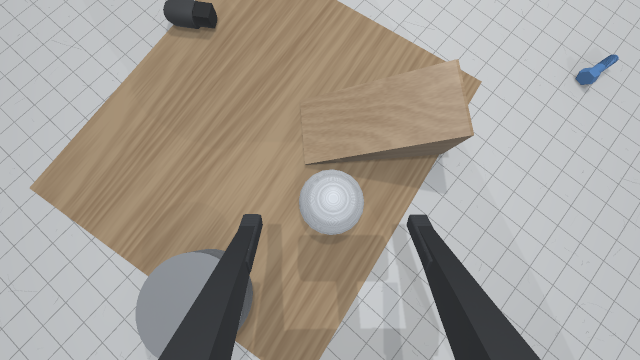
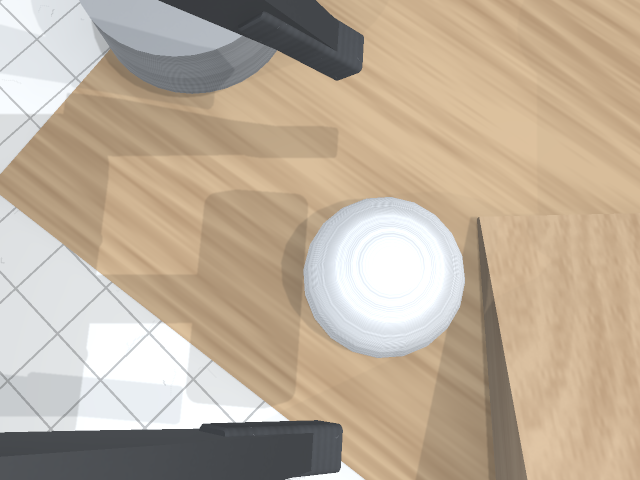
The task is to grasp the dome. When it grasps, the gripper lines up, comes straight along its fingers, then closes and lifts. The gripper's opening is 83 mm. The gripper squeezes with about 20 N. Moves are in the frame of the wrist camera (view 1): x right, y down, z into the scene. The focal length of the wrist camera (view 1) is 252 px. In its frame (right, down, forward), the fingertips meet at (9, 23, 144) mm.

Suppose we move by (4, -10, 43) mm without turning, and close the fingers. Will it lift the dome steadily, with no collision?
Yes.

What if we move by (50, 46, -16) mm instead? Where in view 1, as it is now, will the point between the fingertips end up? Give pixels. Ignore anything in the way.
(436, 315)

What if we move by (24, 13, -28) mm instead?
(390, 258)

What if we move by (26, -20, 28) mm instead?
(371, 184)

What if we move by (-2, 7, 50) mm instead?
(328, 218)

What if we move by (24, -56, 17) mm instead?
(370, 128)

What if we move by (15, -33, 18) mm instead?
(356, 164)
